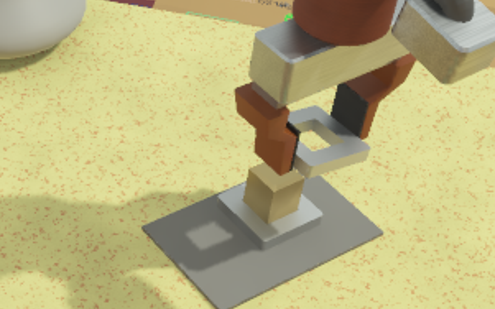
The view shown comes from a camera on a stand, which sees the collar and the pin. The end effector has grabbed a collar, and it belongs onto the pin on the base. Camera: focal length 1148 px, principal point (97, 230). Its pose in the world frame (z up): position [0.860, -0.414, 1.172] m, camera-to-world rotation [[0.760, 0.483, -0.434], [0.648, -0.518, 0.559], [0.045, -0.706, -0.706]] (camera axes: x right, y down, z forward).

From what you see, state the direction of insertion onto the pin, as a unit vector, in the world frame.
[0.00, 0.00, -1.00]
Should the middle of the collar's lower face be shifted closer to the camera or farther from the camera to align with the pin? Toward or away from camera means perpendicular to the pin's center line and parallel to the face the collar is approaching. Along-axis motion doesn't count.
Farther
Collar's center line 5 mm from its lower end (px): (312, 139)
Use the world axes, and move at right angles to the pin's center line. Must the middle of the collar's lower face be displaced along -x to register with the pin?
Yes
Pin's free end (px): (277, 170)
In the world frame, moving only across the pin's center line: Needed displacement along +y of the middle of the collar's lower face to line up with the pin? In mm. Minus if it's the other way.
4.9
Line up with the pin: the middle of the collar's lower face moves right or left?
Left
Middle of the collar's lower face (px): (310, 146)
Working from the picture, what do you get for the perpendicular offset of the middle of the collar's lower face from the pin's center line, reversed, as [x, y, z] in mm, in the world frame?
[-19.0, 4.9, 0.0]
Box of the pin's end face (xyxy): [254, 155, 300, 186]
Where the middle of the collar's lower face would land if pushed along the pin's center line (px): (300, 190)
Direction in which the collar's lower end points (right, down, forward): [-0.15, 0.77, 0.62]
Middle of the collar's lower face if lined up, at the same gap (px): (286, 127)
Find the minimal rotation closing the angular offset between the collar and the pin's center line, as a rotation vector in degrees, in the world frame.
[9, -1, 0]
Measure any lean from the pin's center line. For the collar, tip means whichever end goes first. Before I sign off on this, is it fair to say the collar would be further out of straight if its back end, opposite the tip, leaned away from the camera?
Yes
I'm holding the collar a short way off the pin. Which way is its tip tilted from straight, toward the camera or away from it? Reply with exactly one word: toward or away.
toward
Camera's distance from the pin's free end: 67.4 cm
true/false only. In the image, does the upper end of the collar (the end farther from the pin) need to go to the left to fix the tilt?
true
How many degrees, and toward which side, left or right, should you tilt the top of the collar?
4 degrees, left
